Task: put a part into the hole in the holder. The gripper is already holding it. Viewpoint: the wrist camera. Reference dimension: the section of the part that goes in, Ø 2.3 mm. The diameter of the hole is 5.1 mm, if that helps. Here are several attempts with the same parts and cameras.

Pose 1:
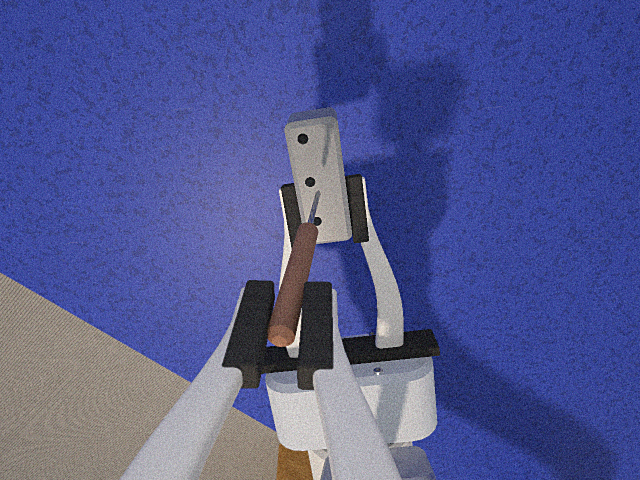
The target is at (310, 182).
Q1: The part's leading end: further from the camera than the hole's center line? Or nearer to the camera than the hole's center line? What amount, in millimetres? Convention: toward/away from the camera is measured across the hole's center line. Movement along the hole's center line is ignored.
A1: 0.4 mm nearer
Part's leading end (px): (318, 190)
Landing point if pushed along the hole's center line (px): (319, 182)

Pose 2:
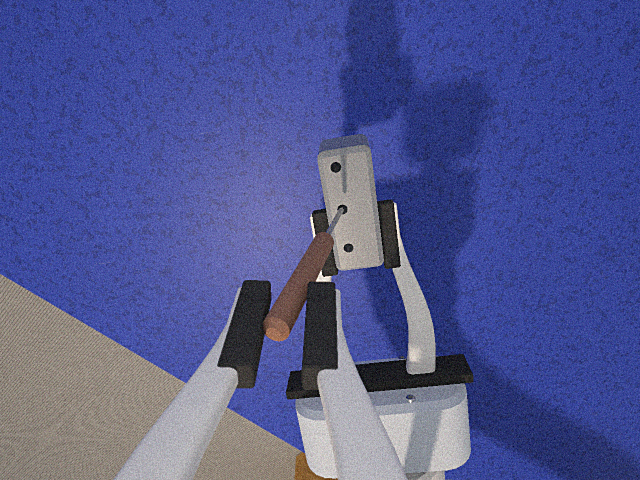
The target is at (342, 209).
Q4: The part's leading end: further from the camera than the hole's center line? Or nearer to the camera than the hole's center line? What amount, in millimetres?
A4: 3.6 mm nearer
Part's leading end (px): (342, 207)
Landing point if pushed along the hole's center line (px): (342, 202)

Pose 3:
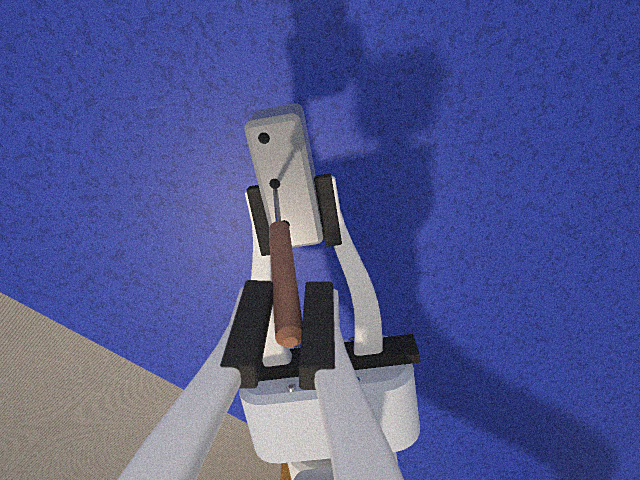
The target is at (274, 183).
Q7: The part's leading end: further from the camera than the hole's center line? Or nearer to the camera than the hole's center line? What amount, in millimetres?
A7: 1.6 mm further
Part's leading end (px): (275, 187)
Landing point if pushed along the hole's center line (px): (275, 187)

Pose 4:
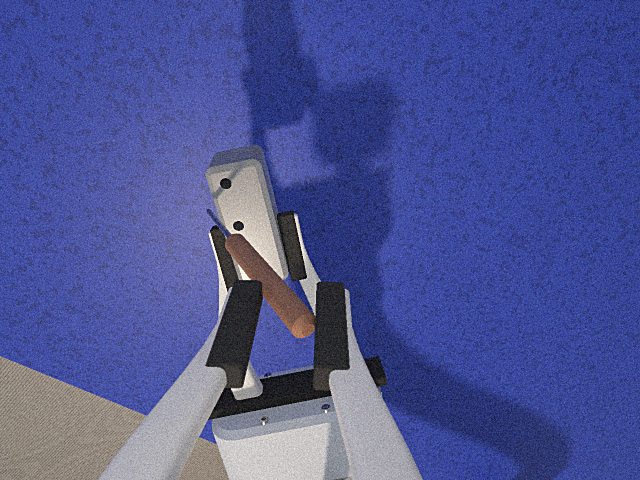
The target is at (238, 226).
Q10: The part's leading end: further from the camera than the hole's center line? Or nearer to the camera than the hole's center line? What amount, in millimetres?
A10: 4.9 mm nearer
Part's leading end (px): (206, 209)
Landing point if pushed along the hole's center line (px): (207, 207)

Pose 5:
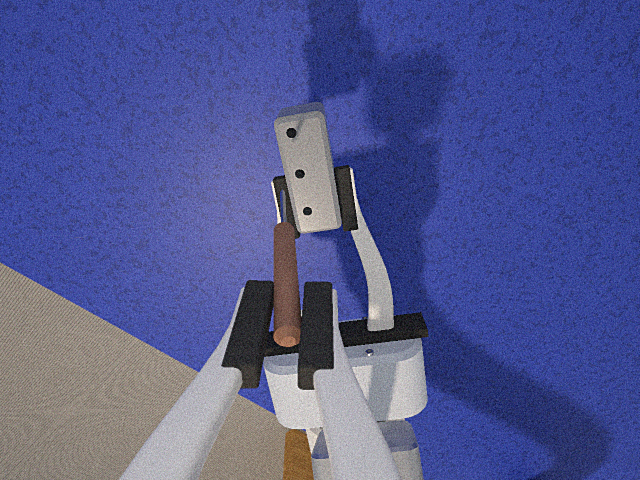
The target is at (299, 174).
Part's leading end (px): (282, 189)
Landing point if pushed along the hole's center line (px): (286, 172)

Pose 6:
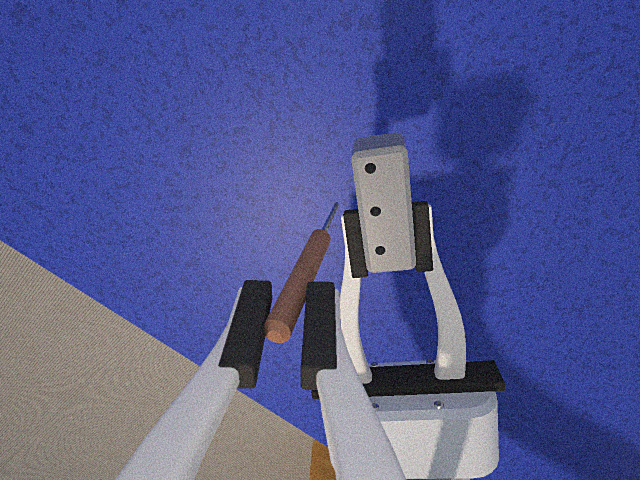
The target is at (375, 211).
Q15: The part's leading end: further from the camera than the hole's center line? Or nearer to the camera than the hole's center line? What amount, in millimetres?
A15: 4.8 mm nearer
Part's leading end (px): (337, 202)
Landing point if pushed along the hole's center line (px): (337, 200)

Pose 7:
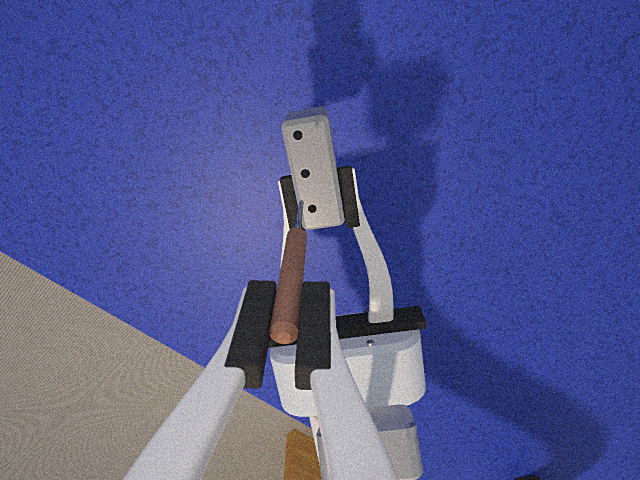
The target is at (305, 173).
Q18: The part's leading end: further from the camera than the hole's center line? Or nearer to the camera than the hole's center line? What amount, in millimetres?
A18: 0.0 mm
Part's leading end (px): (301, 199)
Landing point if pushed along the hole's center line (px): (305, 173)

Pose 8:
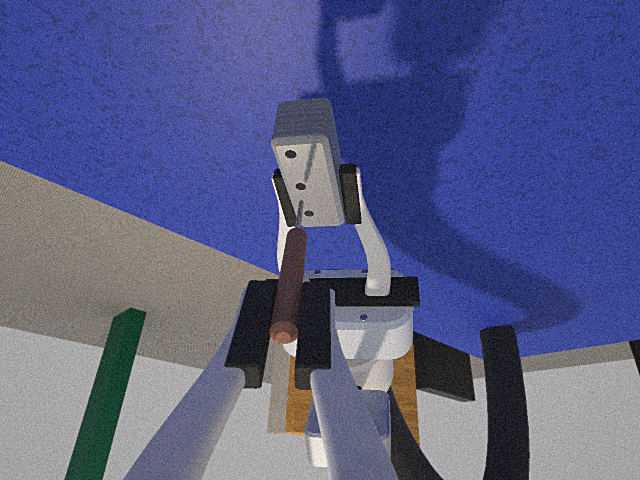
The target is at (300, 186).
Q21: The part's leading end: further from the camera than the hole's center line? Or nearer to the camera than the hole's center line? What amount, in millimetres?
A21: 1.4 mm further
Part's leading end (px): (301, 199)
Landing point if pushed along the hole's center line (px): (303, 188)
